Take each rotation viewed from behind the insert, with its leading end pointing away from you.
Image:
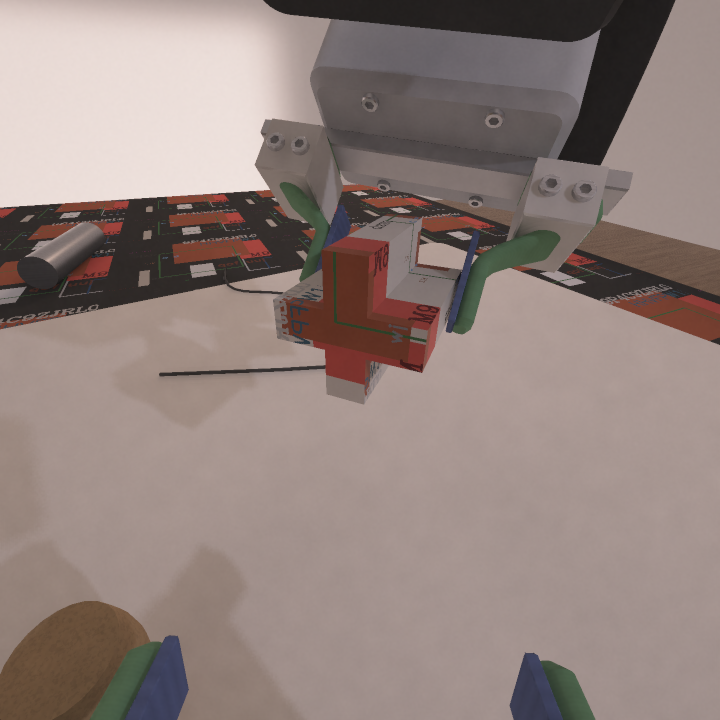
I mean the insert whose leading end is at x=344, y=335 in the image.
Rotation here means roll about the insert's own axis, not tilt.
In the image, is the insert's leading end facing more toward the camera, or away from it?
toward
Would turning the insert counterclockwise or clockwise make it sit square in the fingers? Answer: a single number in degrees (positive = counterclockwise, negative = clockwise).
5
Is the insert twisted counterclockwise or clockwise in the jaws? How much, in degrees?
5° clockwise
